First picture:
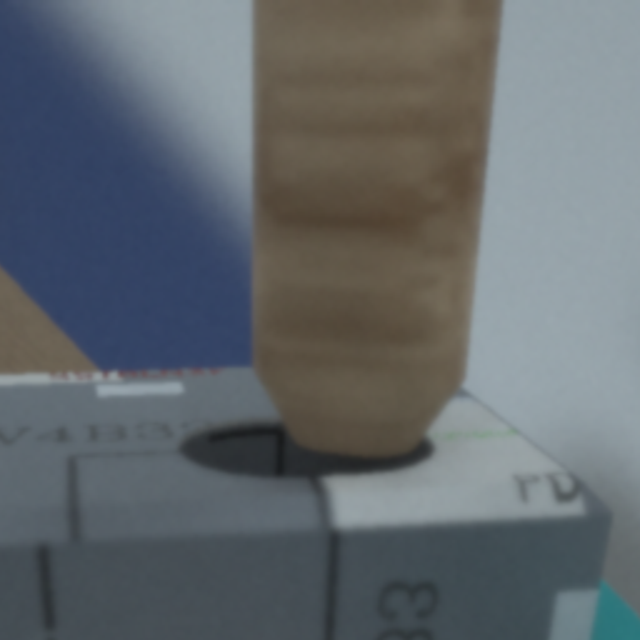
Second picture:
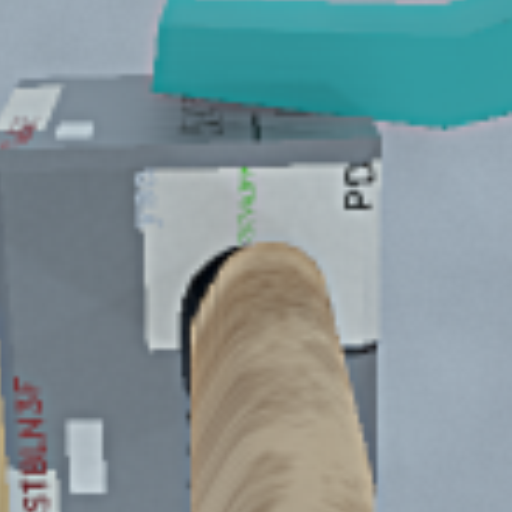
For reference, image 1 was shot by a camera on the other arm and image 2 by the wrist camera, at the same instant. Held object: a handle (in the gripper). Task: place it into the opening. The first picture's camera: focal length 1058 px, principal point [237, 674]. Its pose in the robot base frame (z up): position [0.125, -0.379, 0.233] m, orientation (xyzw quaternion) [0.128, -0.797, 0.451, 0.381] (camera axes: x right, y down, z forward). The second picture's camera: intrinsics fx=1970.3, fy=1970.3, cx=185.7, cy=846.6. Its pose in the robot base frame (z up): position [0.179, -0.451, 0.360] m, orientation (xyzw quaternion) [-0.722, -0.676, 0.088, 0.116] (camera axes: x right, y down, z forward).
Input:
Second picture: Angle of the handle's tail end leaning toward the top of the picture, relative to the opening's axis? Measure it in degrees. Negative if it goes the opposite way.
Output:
-1
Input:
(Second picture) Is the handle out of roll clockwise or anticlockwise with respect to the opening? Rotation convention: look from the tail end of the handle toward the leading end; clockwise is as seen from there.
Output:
clockwise
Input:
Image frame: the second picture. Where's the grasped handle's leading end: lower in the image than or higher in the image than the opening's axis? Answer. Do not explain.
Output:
higher
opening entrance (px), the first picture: [306, 444]
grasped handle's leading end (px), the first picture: [354, 439]
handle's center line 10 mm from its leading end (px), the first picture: [363, 258]
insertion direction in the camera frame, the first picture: [0.00, 0.87, 0.49]
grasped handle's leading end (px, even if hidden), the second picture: [257, 306]
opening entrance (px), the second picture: [255, 342]
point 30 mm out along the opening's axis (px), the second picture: [264, 468]
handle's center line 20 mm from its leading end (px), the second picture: [266, 384]
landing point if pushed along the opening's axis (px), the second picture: [257, 305]
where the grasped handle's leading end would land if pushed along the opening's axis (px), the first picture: [354, 443]
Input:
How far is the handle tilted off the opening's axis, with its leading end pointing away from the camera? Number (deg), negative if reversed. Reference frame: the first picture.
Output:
1
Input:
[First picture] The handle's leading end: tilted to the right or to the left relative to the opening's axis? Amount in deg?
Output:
1° right
